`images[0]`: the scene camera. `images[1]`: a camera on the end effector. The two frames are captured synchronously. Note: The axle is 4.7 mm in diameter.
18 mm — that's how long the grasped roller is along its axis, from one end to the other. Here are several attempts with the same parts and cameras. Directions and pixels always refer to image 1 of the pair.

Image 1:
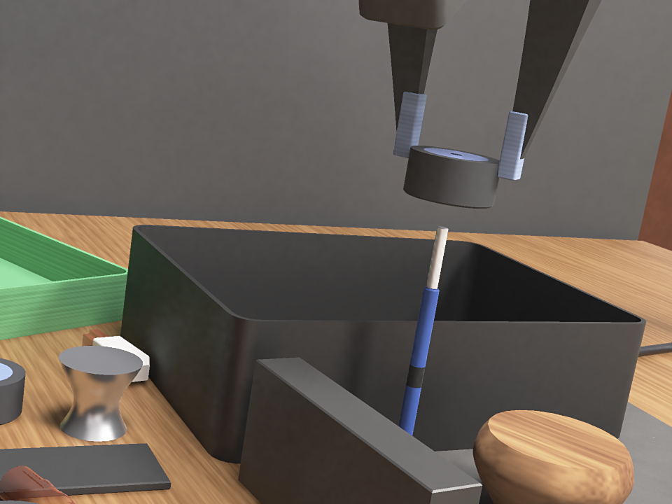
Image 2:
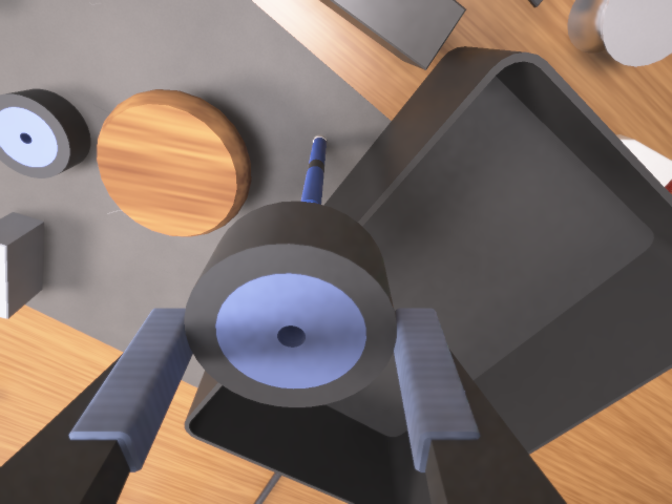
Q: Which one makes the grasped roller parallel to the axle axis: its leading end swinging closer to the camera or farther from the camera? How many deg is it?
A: 0°

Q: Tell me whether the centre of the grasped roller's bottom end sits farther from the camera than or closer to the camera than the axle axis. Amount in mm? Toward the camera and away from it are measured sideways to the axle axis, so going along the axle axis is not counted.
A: 0.0 mm

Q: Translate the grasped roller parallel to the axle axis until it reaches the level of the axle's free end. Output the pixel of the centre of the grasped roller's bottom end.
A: (442,227)

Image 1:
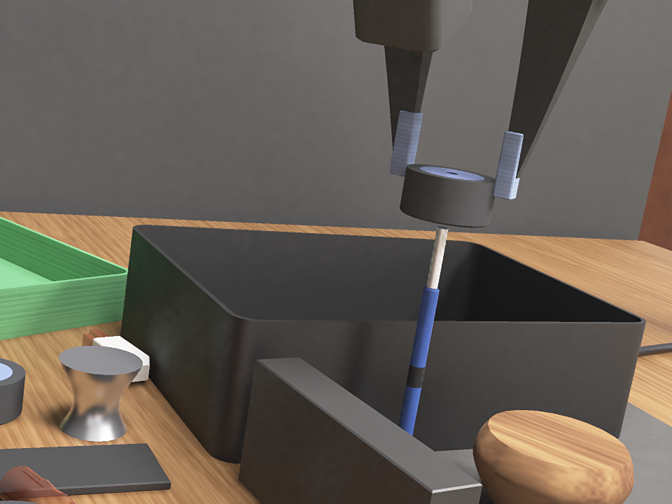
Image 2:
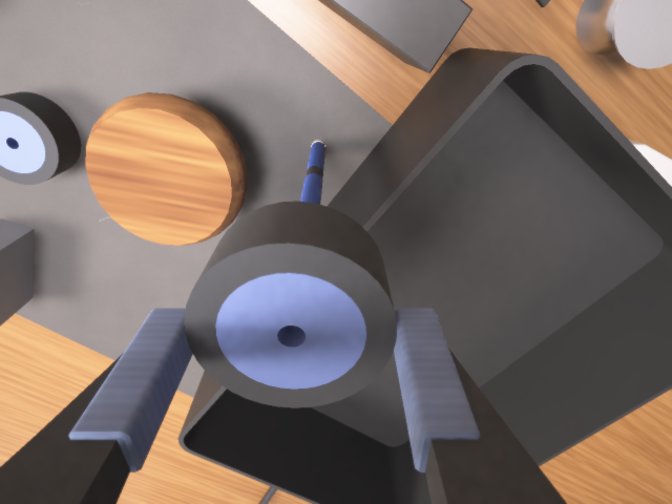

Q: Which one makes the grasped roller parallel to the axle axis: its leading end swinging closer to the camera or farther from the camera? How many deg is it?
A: 0°

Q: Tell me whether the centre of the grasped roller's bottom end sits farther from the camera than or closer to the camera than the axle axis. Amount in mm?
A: 0.0 mm

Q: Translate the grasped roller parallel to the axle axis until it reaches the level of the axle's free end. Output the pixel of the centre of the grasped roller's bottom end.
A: (442,227)

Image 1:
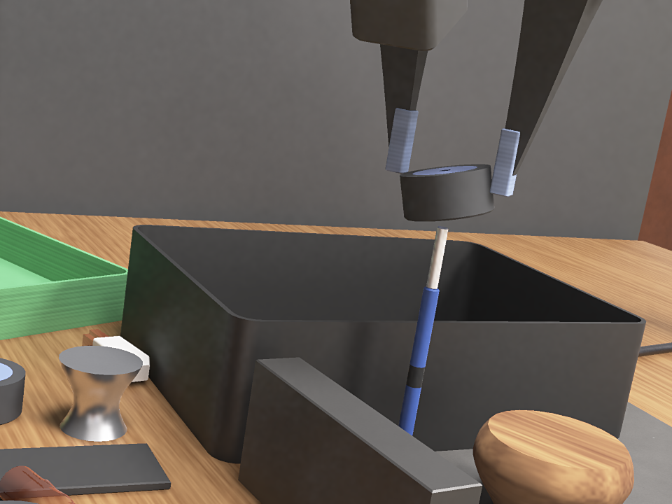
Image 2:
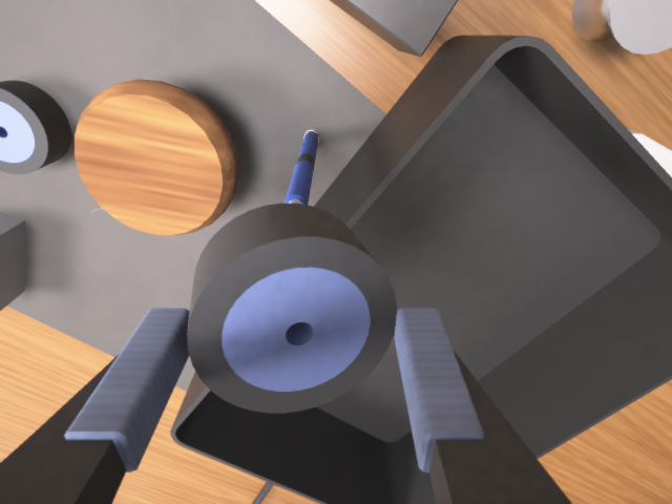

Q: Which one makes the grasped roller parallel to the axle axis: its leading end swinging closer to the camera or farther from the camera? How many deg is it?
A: 1° farther

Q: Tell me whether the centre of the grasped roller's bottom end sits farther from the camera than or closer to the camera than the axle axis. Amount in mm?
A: 5.1 mm farther

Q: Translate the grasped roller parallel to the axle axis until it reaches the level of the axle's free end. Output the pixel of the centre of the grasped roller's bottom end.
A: (446,225)

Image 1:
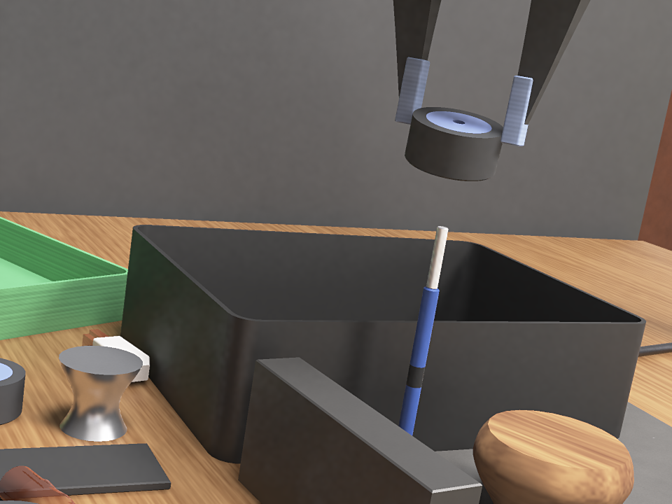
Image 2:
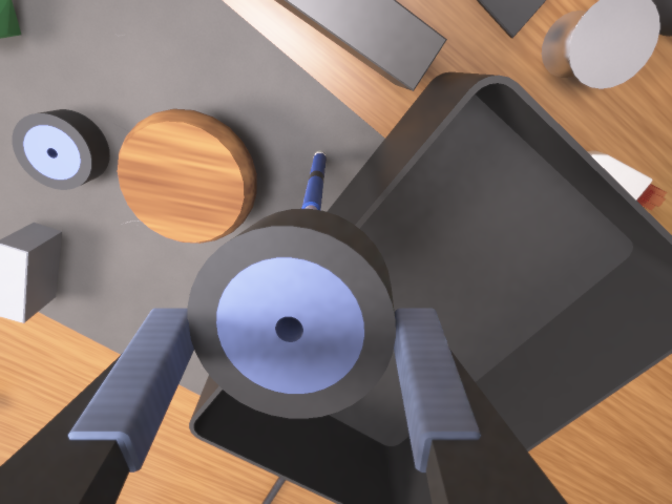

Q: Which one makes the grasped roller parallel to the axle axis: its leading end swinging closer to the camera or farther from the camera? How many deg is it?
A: 11° closer

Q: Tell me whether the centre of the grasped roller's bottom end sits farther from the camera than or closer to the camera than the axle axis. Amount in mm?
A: 0.6 mm farther

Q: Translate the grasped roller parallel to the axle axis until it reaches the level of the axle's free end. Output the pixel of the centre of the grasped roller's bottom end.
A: (438,226)
